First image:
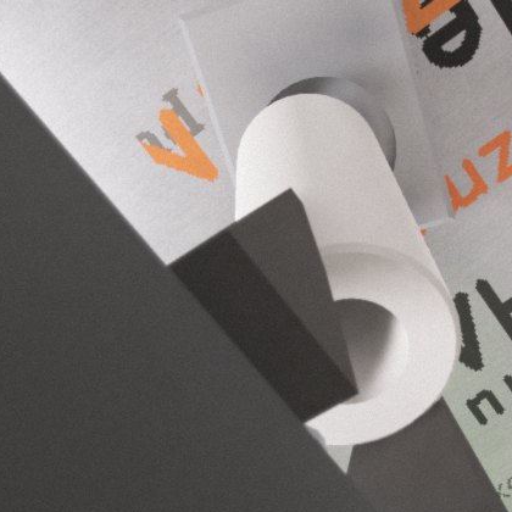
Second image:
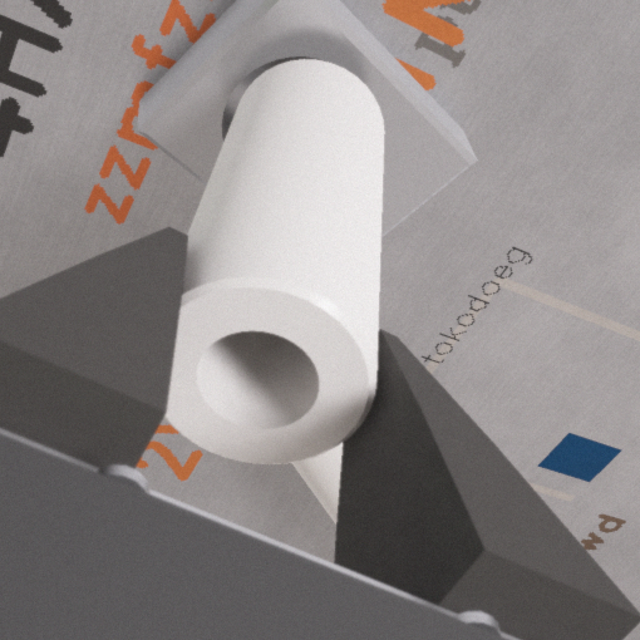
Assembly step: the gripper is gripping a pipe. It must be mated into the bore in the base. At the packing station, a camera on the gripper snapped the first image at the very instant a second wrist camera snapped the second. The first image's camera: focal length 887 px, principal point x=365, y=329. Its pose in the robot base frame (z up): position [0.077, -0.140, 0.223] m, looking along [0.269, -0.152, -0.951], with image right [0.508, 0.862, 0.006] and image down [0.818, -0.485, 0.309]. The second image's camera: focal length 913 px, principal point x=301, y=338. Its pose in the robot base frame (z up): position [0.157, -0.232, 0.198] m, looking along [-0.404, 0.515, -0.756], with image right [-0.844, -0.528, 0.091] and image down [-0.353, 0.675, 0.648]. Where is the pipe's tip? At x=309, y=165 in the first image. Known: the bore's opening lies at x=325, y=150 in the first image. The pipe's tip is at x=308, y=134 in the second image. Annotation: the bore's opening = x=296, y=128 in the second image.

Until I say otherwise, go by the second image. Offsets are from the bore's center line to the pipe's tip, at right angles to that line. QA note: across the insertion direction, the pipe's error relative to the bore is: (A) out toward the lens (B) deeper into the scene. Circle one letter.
A
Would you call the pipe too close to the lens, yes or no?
Yes
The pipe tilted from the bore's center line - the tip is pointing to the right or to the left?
Right
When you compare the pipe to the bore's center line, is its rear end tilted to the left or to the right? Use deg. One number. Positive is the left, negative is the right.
9
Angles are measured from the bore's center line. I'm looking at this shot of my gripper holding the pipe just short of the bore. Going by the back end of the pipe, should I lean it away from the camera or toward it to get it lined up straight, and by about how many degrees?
Away from the camera, 7°
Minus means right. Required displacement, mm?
2.3 mm
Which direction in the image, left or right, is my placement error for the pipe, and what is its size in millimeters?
Right, 2.3 mm
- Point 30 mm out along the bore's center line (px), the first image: x=319, y=168
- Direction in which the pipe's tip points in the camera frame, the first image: [-0.12, -0.46, 0.88]
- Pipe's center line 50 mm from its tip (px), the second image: x=284, y=251
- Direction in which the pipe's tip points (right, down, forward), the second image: [0.09, -0.57, 0.82]
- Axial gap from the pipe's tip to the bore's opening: 0.0093 m
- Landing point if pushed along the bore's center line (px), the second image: x=304, y=113
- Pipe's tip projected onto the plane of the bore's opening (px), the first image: x=311, y=160
